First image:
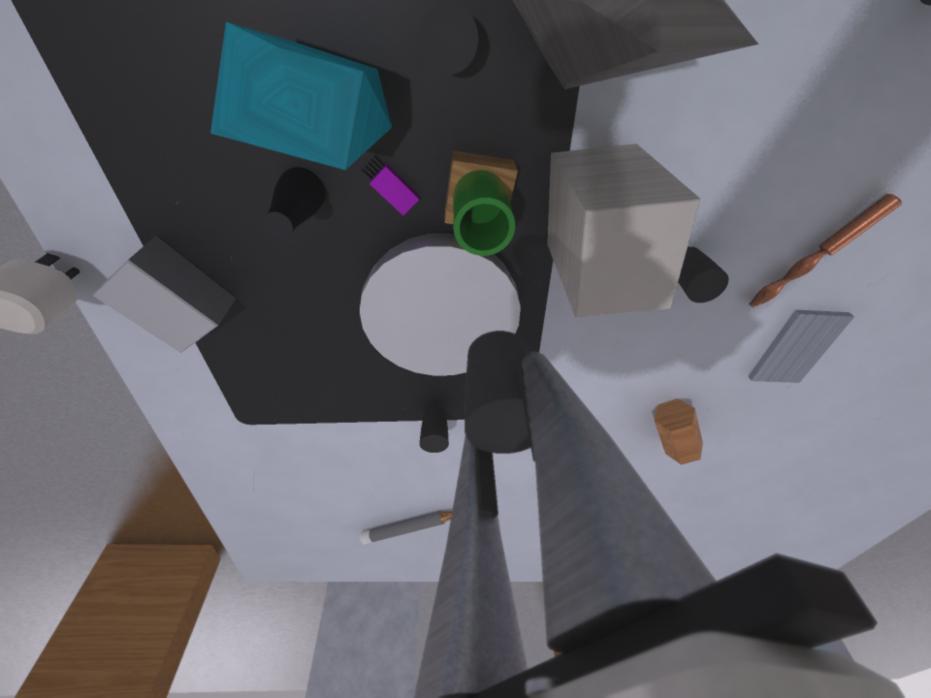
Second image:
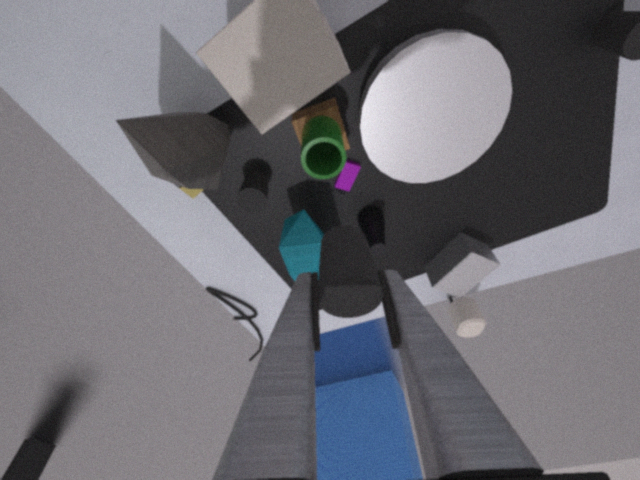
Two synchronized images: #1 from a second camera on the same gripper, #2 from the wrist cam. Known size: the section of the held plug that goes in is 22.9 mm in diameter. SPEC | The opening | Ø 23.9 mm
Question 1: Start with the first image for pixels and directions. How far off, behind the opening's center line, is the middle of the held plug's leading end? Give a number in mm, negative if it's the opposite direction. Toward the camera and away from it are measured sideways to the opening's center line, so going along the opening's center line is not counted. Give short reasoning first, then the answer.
The first image: leading end at (497, 354), opening at (484, 228)
The second image: leading end at (343, 242), opening at (323, 159)
Let g be the gap along the axis, d the offset away from the first image's camera, and s the offset to the right in the first image
s ≈ -1.8 mm
In the first image it looks 41.1 mm out along the axis: 0.43 g + 0.9 d + 0.01 s = 41.1
In the second image it looks 37.1 mm out along the axis: 0.45 g - 0.47 d - 0.76 s = 37.1
Solving: g = 84.8 mm, d = 5.2 mm
Answer: 5.2
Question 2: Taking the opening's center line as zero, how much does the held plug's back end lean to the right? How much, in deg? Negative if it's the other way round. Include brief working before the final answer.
Leading end at (497, 354)
30 mm back along its center line: (506, 423)
If it were straight, that would be at (506, 423)
The difference has a component of 0.0 px to the right
At about 3.53 px/mm, that's 0.0 / 3.53 = 0.0 mm
Its back end leans asin(0.0 / 30) = 0° that way
Answer: 0
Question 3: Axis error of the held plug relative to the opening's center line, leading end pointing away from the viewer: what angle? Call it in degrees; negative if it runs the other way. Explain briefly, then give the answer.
If it were straight, the held plug would be seen about 42° from end-on
It's seen about 42° from end-on
Its back end leans 42 - 42 = 0°
Answer: 0
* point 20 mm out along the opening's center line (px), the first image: (487, 247)
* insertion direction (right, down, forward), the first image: [-0.03, -0.65, 0.76]
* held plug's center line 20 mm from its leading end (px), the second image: (347, 275)
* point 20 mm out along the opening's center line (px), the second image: (325, 174)
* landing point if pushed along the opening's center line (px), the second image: (332, 156)
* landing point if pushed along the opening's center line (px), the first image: (482, 238)
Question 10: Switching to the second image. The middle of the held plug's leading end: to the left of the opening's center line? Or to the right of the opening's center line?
right
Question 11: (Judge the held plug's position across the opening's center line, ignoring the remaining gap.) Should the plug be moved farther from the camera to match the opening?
Yes
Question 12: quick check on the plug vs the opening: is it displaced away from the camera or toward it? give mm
toward the camera, 1.1 mm
